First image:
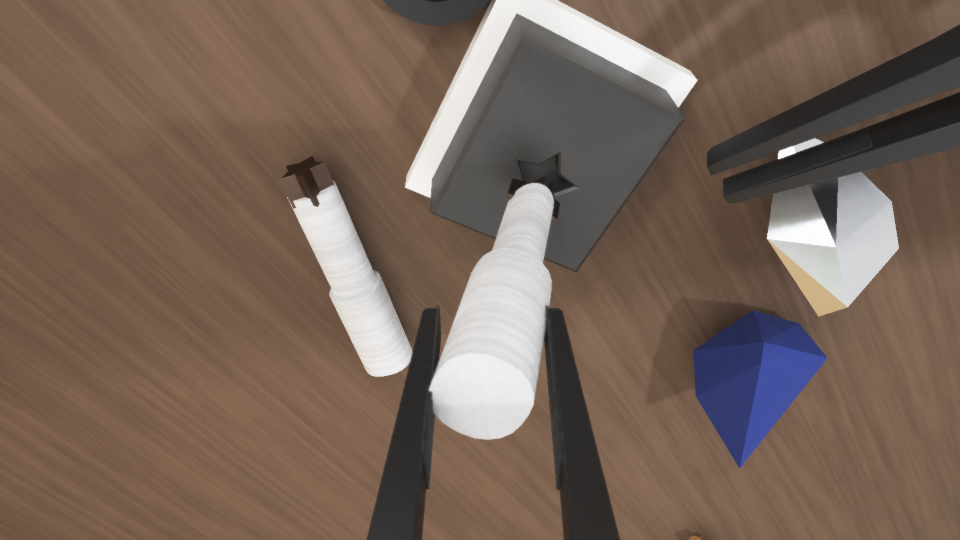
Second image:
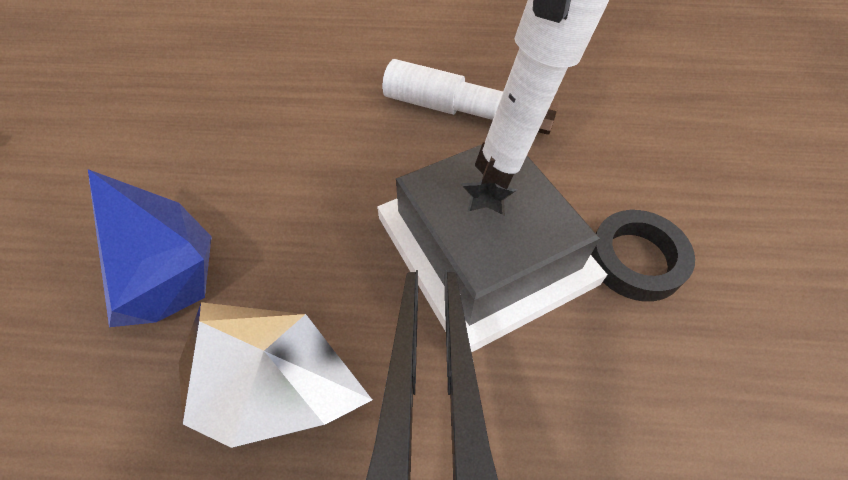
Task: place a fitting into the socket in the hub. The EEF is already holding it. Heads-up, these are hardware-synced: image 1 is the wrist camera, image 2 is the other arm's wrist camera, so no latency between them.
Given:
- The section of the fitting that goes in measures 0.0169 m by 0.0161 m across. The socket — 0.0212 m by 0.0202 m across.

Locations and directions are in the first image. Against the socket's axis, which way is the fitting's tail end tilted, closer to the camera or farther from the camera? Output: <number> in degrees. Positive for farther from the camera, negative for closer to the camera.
-8
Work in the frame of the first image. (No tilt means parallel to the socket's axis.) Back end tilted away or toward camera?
toward
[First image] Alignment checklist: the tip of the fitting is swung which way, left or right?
right
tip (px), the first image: [532, 196]
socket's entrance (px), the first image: [541, 183]
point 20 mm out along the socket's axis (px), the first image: [547, 215]
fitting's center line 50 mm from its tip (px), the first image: [511, 277]
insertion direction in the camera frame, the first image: [-0.02, -0.58, 0.81]
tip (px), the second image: [494, 175]
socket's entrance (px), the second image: [487, 193]
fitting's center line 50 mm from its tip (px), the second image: [541, 60]
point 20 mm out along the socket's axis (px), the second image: [494, 160]
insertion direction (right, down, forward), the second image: [0.00, 0.54, 0.84]
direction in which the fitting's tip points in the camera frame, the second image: [-0.19, 0.61, 0.77]
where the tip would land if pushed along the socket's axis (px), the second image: [491, 188]
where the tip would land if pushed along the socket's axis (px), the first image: [530, 184]
